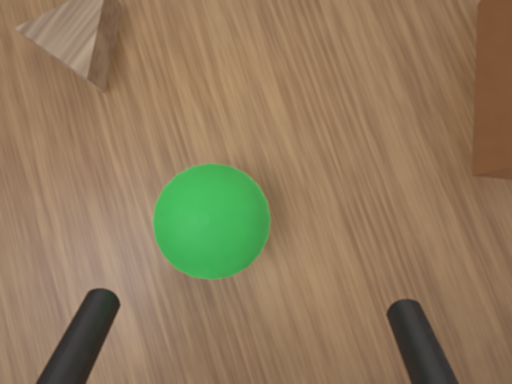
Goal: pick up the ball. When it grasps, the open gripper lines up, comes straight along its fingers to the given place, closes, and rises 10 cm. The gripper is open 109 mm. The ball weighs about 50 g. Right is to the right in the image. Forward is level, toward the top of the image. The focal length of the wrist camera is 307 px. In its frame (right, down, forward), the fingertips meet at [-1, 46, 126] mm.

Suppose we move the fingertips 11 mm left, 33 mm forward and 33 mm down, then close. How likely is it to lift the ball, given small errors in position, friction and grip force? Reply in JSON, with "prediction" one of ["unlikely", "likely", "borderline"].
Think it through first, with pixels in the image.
Open fingertips: [129, 219] and [336, 226]
Their height above the table: 11 mm
Way in: clear.
The fingers overlap it by 38 mm from their tips.
Width at the pads: 51 mm
Once gripped, the pads press on it about 15° from head-on.
Weight: about 50 g
Center of mass: [213, 220]
The pads can hold that.
Answer: {"prediction": "likely"}
